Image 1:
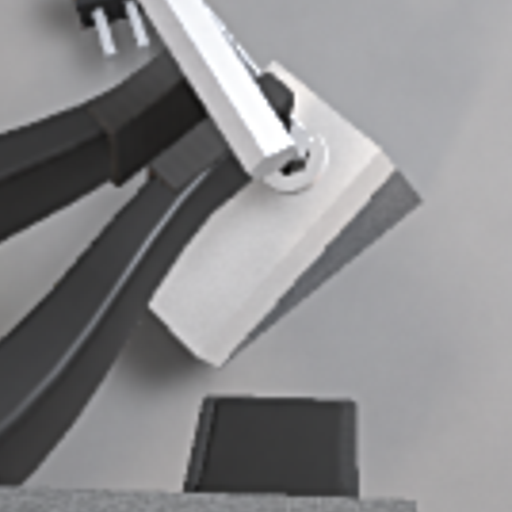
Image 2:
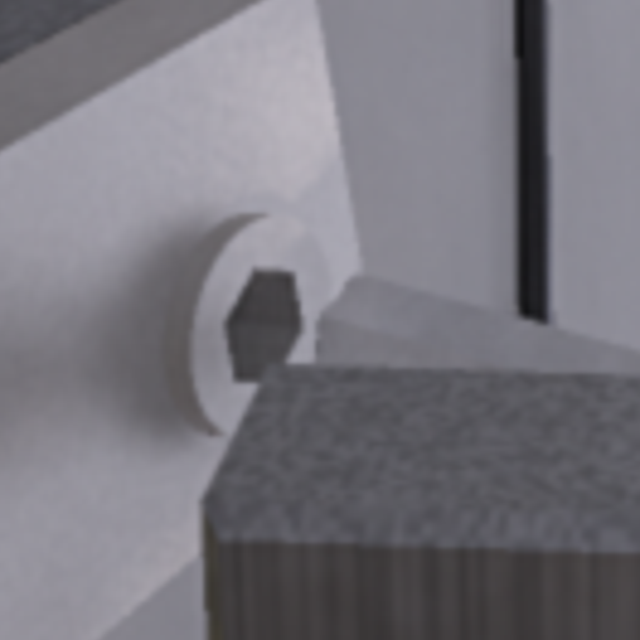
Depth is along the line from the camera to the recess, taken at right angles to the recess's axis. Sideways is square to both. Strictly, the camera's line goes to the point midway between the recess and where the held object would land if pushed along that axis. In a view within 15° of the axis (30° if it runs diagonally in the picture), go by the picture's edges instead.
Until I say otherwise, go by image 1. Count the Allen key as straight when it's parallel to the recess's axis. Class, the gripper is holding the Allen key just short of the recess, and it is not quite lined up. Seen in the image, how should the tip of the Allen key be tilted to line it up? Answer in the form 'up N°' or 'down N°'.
down 6°
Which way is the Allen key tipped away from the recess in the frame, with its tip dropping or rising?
rising
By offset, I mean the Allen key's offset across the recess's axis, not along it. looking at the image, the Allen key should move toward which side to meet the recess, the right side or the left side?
the left side
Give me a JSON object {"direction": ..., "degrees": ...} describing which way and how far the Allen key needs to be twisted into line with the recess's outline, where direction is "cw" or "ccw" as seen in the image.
{"direction": "ccw", "degrees": 14}
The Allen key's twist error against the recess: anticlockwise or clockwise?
The twist error is clockwise.
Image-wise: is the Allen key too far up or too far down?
Too far up
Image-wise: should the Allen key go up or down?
Down
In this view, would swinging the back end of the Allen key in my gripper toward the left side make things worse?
No
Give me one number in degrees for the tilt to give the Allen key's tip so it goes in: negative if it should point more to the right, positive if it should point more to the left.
-7°
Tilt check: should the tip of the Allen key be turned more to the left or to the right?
right
